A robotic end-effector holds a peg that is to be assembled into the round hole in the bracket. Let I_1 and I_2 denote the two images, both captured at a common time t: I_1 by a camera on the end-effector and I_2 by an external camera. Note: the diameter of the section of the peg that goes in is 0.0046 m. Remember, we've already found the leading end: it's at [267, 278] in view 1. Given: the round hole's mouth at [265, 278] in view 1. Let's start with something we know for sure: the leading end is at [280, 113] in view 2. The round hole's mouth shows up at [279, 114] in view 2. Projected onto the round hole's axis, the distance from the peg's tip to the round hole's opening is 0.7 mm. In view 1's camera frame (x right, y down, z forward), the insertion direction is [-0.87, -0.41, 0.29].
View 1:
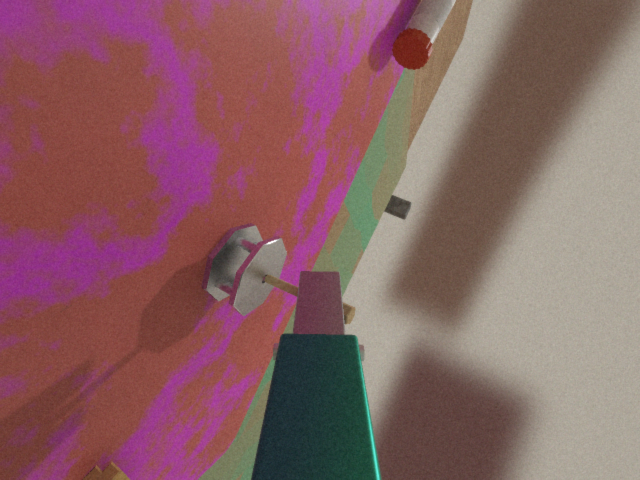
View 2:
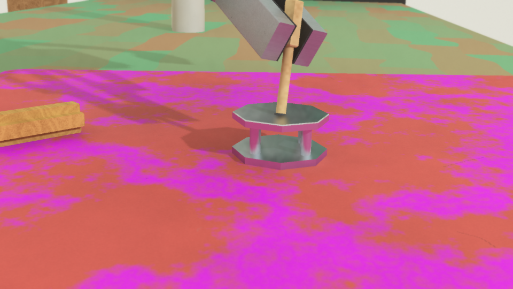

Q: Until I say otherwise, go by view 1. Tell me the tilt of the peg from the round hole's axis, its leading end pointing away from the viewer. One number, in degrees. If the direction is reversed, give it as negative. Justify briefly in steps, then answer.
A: If it were straight, the peg would be seen about 68° from end-on
It's seen about 54° from end-on
Its rear end leans 68 - 54 = 14° toward the viewer, so its leading end points away from the viewer
Answer: 14
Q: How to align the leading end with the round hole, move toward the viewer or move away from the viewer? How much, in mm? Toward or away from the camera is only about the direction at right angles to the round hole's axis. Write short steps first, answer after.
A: View 1: leading end at [267, 278], round hole at [265, 278]
View 2: leading end at [280, 113], round hole at [279, 114]
Let g be the gap along the axis, d the offset away from view 1's camera, and s the offset downward in view 1
s ≈ -0.9 mm
In view 1 it looks 1.0 mm out along the axis: 0.92 g + 0.39 d = 1.0
In view 2 it looks 0.4 mm out along the axis: 0.97 g - 0.24 d + 0.03 s = 0.4
Solving: g = 0.7 mm, d = 1.0 mm
Answer: toward, 1.0 mm
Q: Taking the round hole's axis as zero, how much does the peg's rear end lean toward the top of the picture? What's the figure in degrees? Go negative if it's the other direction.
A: 3
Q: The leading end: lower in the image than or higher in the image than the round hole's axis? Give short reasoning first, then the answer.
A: Leading end at [267, 278], round hole at [265, 278]
Gap along the axis ≈ 0.7 mm
Pushed straight in, it lands at [266, 277]
Its miss has a component of 1.7 px toward the top of the picture
Scale that way ≈ 1.94 px/mm
Offset = 1.7 / 1.94 = 0.9 mm
Answer: higher
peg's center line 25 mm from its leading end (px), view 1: [305, 295]
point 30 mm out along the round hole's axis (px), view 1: [314, 305]
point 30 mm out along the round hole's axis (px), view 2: [281, 47]
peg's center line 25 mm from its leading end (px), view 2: [287, 58]
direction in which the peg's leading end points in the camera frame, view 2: [-0.12, 0.99, 0.07]
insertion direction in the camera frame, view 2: [-0.02, 0.96, 0.29]
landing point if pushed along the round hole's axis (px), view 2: [280, 114]
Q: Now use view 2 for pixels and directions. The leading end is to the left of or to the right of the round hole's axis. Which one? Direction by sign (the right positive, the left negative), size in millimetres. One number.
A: 0.7
